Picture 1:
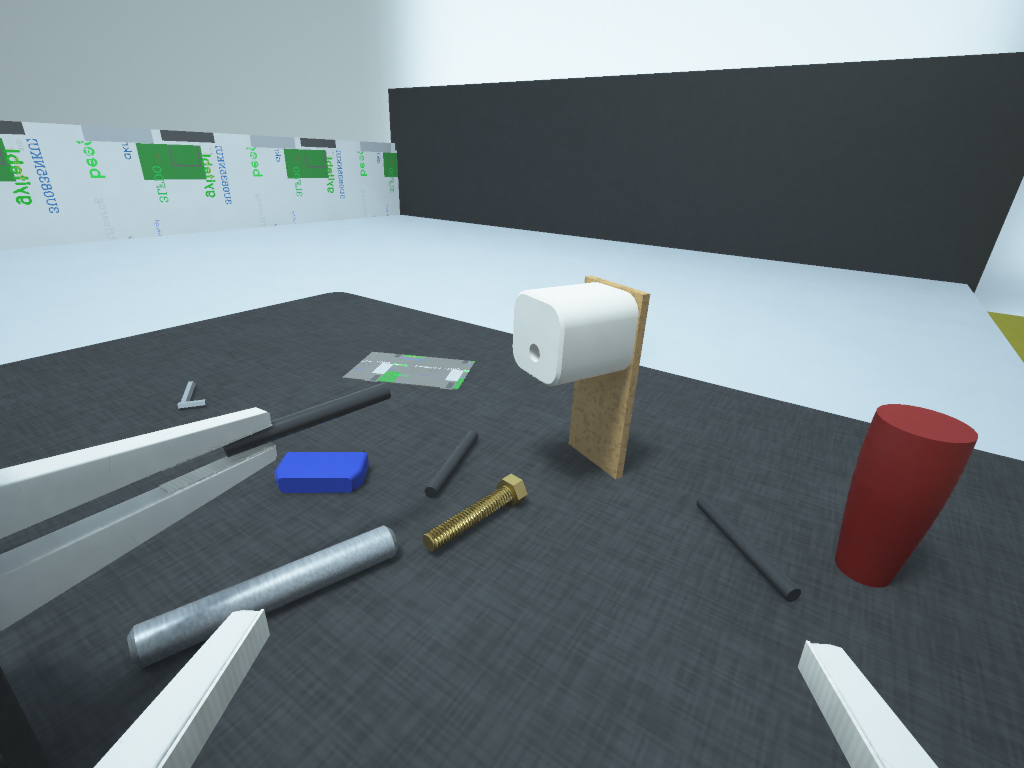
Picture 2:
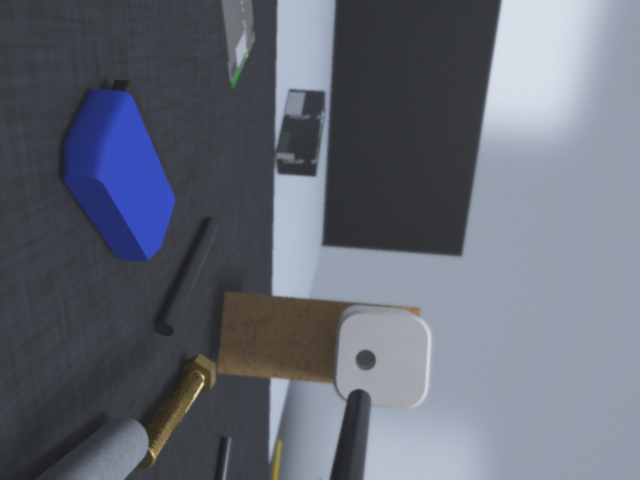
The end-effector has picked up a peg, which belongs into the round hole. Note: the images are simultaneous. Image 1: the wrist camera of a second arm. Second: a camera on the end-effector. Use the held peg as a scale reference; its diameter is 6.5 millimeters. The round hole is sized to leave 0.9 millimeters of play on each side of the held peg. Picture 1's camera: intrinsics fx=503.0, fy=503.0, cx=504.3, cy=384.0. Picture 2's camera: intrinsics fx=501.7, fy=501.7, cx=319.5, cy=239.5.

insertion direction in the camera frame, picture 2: [0.06, 0.08, 1.00]
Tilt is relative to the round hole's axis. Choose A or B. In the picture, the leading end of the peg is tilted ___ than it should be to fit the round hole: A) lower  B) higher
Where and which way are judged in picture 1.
B
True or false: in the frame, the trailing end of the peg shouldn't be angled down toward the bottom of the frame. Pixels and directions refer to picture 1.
True
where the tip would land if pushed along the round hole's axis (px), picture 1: (534, 361)
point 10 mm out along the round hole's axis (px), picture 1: (515, 356)
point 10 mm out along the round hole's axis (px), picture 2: (366, 364)
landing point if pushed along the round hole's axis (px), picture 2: (355, 359)
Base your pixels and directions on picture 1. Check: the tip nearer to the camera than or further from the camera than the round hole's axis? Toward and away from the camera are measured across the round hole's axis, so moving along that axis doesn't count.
further
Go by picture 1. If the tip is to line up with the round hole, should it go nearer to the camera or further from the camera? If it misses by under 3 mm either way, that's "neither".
neither
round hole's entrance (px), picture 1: (534, 352)
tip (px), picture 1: (386, 390)
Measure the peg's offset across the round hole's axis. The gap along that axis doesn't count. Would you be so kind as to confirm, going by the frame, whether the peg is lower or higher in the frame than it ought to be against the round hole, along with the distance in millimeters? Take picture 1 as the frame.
Lower, 4 mm
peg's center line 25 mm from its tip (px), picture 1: (323, 413)
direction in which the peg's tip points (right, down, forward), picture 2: [0.14, -0.08, 0.99]
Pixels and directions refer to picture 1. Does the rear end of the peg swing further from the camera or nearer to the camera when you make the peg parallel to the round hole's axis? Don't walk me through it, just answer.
further
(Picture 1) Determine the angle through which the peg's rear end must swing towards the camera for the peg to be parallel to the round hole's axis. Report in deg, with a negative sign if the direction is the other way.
-7
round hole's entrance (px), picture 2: (365, 360)
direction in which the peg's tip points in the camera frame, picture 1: [0.76, -0.31, 0.57]
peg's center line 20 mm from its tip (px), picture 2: (353, 435)
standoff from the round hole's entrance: 6.8 cm
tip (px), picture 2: (359, 400)
